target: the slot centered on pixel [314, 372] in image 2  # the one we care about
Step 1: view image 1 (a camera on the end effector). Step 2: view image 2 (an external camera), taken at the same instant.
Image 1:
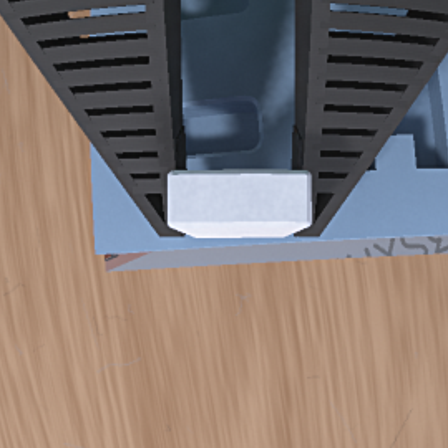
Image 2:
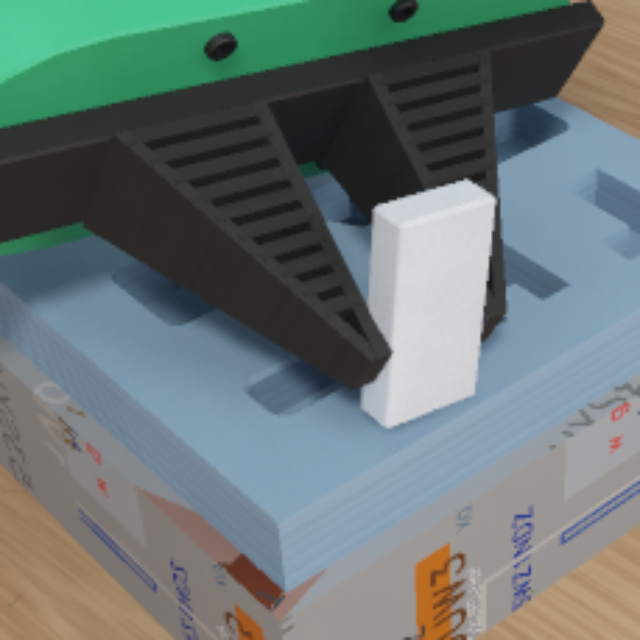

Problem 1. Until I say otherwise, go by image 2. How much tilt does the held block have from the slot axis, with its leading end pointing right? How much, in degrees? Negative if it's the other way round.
-6
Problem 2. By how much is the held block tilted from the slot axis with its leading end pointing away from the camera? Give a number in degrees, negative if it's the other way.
-5
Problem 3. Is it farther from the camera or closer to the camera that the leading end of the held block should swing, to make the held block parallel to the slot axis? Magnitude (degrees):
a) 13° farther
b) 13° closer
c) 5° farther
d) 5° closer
c
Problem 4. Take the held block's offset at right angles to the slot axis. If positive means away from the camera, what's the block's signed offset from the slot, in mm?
-12.1 mm
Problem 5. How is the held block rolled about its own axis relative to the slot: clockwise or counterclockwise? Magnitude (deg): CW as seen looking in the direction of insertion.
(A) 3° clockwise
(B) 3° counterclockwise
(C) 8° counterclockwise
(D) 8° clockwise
A
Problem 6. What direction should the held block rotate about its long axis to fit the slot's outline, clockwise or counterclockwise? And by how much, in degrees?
3° counterclockwise
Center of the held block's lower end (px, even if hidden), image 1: (239, 219)
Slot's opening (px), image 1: (206, 127)
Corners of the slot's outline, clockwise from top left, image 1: (154, 109), (256, 98), (260, 148), (156, 158)
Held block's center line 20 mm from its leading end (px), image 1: (239, 209)
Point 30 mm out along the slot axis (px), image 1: (166, 82)
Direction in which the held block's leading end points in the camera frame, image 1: [0.02, -0.06, 1.00]
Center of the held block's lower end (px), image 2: (418, 402)
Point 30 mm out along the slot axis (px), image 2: (301, 223)
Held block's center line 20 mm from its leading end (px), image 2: (427, 297)
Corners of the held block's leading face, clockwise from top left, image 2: (364, 409), (447, 377), (470, 395), (387, 428)
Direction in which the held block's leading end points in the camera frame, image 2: [-0.10, 0.84, 0.54]
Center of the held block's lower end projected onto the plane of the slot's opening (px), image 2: (418, 413)
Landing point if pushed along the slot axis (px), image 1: (240, 219)
